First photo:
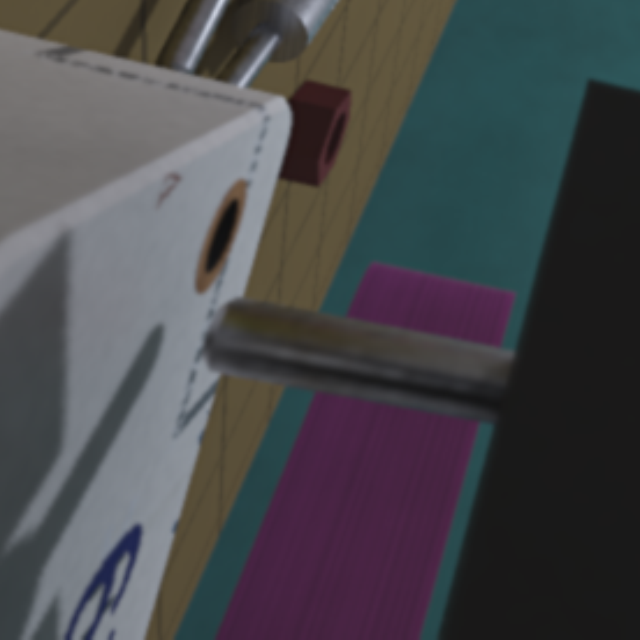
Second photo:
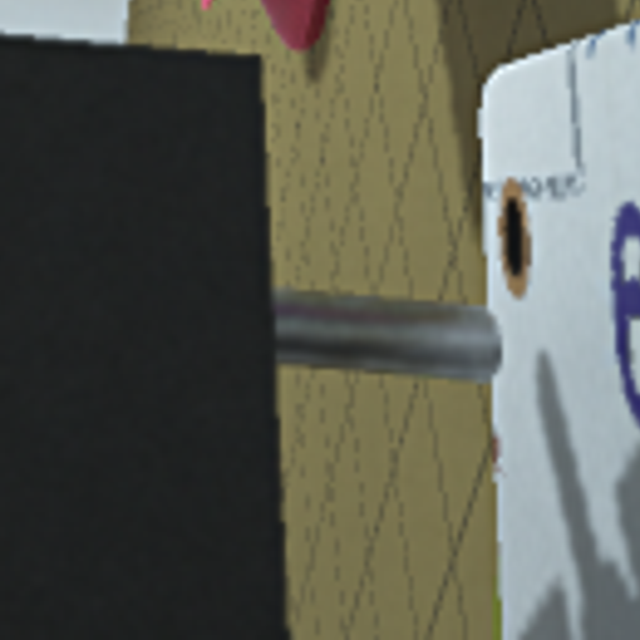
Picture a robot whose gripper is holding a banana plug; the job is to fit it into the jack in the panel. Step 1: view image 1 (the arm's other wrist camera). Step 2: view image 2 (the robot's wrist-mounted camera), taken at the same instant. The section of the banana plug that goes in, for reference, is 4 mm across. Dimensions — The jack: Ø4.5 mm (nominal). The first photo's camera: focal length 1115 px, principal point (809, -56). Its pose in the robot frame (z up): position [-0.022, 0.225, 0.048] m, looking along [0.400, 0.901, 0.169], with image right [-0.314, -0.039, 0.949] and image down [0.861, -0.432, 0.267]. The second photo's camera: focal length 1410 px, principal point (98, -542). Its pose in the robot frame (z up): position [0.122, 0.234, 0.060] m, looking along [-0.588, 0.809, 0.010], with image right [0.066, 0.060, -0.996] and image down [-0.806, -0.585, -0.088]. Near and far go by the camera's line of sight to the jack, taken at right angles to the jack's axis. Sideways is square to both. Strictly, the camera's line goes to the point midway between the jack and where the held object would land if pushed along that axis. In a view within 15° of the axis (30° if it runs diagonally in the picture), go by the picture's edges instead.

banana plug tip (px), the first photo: (213, 331)
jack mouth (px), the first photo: (221, 235)
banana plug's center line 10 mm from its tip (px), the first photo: (398, 366)
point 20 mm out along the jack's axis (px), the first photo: (552, 306)
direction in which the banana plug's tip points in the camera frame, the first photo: [-0.95, -0.26, -0.16]
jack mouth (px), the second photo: (514, 237)
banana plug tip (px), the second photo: (495, 345)
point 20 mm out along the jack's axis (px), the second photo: (202, 208)
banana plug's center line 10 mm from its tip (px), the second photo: (329, 330)
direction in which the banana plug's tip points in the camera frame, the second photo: [1.00, 0.08, -0.02]
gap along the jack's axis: 2 mm
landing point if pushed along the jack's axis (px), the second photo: (535, 348)
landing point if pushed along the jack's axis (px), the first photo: (167, 322)
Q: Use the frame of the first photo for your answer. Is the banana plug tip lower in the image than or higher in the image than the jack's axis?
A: lower
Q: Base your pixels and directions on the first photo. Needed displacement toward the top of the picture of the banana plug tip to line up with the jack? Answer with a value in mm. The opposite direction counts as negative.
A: 5
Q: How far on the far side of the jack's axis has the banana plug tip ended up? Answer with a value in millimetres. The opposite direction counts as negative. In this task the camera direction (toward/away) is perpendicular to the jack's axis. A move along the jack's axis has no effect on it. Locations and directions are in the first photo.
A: -4
